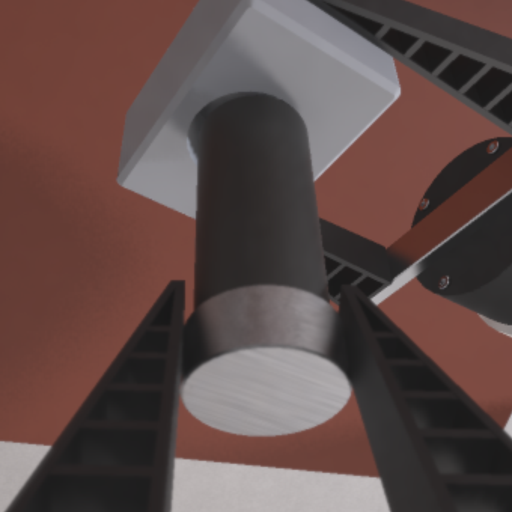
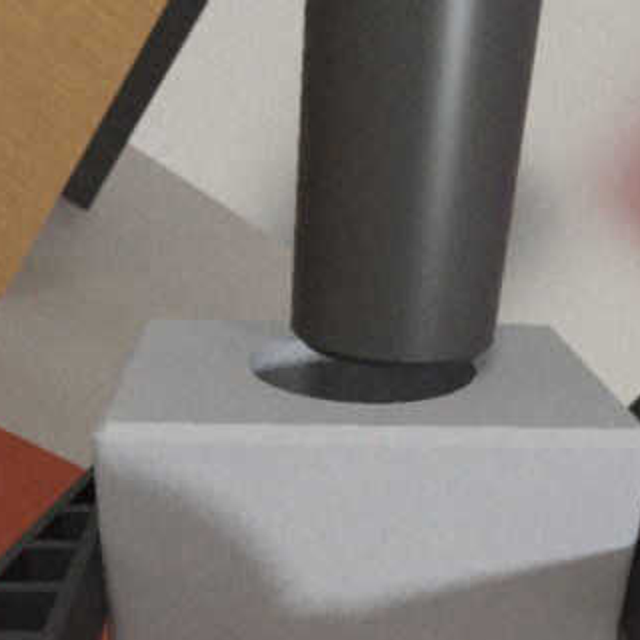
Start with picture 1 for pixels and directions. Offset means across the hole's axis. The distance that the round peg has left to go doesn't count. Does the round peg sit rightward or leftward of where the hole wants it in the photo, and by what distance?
Rightward, 2 mm
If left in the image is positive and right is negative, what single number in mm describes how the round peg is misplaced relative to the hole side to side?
-2 mm
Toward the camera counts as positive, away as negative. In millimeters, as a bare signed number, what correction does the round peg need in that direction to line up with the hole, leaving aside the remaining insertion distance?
-4
